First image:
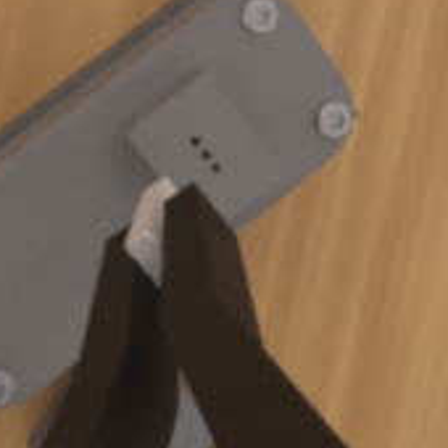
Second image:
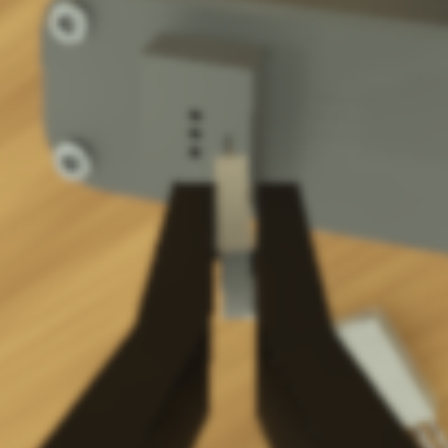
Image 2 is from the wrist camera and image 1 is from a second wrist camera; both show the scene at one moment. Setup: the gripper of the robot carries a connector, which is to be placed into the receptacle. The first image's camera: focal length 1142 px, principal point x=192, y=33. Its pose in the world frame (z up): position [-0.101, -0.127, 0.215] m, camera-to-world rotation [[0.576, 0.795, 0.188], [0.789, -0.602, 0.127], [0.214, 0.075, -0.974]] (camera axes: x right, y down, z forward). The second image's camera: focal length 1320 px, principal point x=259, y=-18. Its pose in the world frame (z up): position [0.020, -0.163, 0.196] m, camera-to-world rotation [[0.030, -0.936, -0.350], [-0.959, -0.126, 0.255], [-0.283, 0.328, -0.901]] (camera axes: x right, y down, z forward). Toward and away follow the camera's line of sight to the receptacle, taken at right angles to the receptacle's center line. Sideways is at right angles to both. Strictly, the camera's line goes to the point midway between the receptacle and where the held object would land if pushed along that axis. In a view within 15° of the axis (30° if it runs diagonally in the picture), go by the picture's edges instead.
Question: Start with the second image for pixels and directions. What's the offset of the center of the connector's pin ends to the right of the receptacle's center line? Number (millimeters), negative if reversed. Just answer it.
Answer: 5

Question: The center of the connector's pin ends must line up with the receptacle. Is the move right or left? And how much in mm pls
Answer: left, 5 mm

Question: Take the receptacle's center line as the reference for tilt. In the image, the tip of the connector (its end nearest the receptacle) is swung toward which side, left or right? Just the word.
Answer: left

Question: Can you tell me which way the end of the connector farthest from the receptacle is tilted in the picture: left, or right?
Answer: Right

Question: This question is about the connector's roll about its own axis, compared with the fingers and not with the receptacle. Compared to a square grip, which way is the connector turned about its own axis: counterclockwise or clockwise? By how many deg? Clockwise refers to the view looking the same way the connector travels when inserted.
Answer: counterclockwise, 3°
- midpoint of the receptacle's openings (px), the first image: x=206, y=155
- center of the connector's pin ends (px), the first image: x=180, y=187
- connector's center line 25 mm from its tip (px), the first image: x=159, y=264
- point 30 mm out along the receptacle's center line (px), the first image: x=263, y=200
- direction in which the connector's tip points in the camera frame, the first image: [0.09, -0.24, 0.97]
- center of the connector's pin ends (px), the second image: x=229, y=156
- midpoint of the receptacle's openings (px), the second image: x=194, y=134
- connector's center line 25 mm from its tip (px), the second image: x=237, y=282
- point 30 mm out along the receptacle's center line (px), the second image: x=100, y=260
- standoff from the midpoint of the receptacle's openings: 4 mm
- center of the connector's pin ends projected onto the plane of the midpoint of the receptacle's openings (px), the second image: x=239, y=140
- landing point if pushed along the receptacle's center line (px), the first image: x=174, y=181

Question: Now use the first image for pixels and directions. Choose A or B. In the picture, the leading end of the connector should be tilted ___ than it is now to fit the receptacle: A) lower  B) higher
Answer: A
